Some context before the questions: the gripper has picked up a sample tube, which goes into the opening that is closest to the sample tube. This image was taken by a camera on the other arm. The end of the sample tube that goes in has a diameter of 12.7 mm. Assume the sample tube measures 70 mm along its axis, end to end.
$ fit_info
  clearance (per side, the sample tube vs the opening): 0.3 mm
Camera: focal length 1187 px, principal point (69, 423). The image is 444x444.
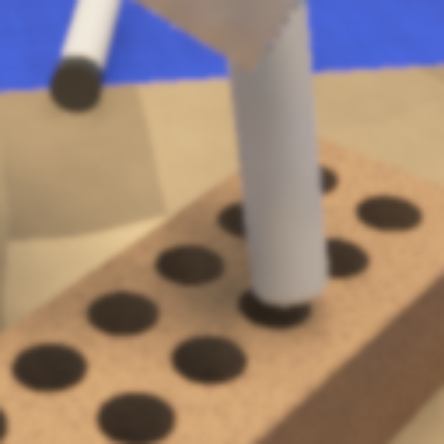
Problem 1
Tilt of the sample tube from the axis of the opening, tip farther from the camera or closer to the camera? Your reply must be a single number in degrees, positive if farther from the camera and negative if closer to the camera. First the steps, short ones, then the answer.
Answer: If it were straight, the sample tube would be seen about 53° from end-on
It's seen about 62° from end-on
Its back end leans 62 - 53 = 9° farther from the camera, so its tip points closer to the camera
Answer: -9
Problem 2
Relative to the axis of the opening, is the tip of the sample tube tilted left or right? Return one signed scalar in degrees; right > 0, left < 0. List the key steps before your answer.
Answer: Tip at (290, 289)
30 mm back along its center line: (274, 122)
If it were straight, that would be at (311, 135)
The difference has a component of 38.1 px left
At about 6.42 px/mm, that's 38.1 / 6.42 = 5.9 mm
Its back end leans asin(5.9 / 30) = 11° that way, so its tip points right
Answer: 11
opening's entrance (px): (274, 306)
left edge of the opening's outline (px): (237, 302)
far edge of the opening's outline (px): (277, 284)
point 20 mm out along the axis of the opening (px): (286, 211)
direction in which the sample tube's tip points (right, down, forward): [0.18, 0.83, 0.53]
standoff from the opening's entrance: 5.4 mm
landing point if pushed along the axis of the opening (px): (287, 313)
